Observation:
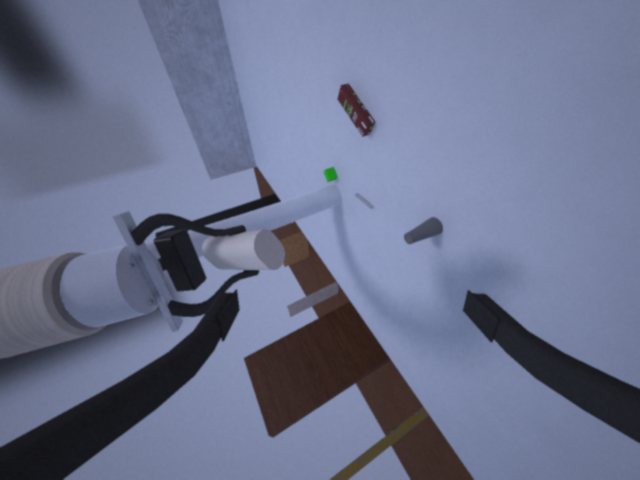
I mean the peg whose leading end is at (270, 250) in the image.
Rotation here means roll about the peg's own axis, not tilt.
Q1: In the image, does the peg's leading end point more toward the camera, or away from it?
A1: Toward
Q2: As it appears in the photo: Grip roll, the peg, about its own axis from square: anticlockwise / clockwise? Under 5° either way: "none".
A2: Anticlockwise
